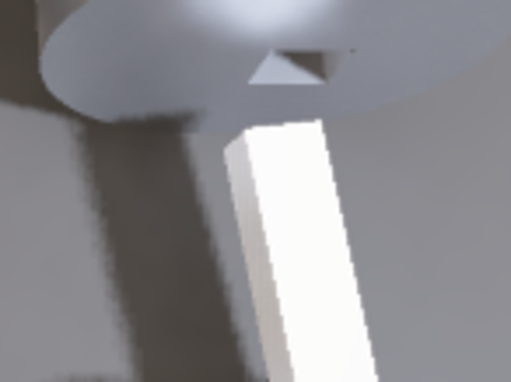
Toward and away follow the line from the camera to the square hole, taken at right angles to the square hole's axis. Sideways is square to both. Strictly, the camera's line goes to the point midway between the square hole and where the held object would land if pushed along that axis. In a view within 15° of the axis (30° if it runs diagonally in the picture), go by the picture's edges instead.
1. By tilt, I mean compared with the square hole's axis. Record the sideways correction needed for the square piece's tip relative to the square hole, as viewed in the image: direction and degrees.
Right, 4°
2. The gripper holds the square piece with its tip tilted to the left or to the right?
The tip is tilted to the left.
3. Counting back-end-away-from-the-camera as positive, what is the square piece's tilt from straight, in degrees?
7 degrees
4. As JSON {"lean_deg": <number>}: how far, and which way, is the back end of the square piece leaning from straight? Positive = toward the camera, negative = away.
{"lean_deg": -7}
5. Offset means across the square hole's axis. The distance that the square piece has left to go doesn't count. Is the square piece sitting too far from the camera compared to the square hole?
Yes
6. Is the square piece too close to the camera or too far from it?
Too far
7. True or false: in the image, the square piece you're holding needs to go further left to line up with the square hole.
False
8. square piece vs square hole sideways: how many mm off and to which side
4.1 mm, left
